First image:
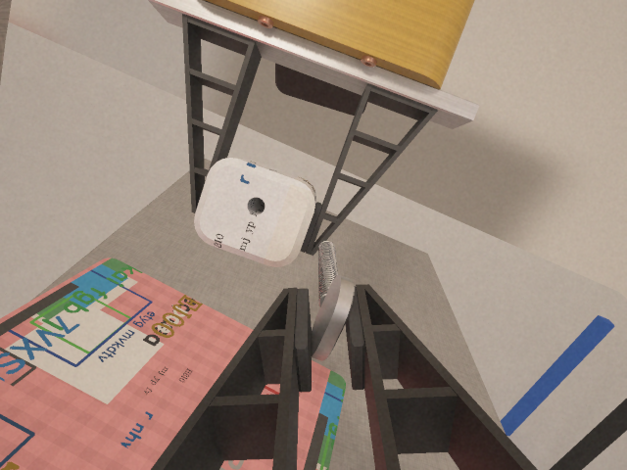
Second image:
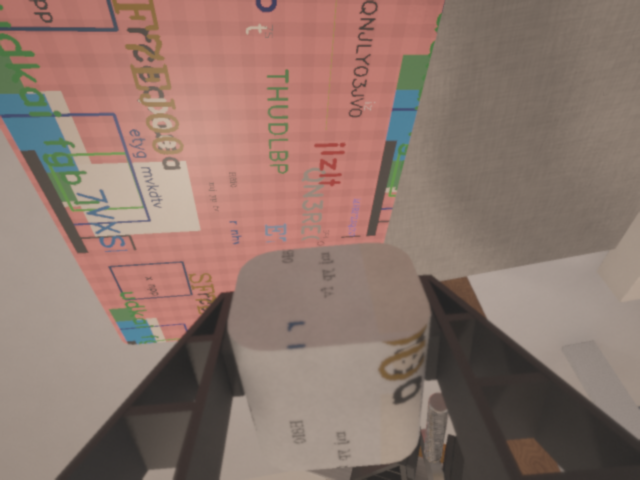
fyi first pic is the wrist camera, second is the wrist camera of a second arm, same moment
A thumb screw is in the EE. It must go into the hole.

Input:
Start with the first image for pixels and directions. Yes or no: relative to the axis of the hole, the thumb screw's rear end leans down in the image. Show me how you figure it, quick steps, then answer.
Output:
Tip at (326, 247)
30 mm back along its center line: (329, 298)
If it were straight, that would be at (328, 274)
The difference has a component of 25.0 px down in the image
At about 4.34 px/mm, that's 25.0 / 4.34 = 5.8 mm
Its rear end leans asin(5.8 / 30) = 11° that way, so its tip points up in the image
=> yes
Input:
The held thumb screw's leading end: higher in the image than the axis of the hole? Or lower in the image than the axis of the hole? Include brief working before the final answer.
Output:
Tip at (326, 247), hole at (256, 206)
Gap along the axis ≈ 1.7 mm
Pushed straight in, it lands at (326, 246)
Its miss has a component of 40.6 px down in the image
Scale that way ≈ 3.34 px/mm
Offset = 40.6 / 3.34 = 12.2 mm
=> lower
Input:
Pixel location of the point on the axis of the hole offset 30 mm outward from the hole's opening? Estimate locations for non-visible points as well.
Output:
(234, 218)
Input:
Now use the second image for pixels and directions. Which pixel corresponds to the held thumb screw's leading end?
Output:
(439, 401)
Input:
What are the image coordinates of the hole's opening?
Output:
(338, 422)
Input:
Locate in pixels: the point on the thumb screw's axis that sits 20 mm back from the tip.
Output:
(434, 436)
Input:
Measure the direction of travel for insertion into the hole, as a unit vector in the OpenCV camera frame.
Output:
[-0.08, -0.84, -0.53]
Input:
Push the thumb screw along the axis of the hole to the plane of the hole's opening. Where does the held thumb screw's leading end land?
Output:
(439, 397)
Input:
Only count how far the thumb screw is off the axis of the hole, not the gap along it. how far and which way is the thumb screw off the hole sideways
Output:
22.4 mm right
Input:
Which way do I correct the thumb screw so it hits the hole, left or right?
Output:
left
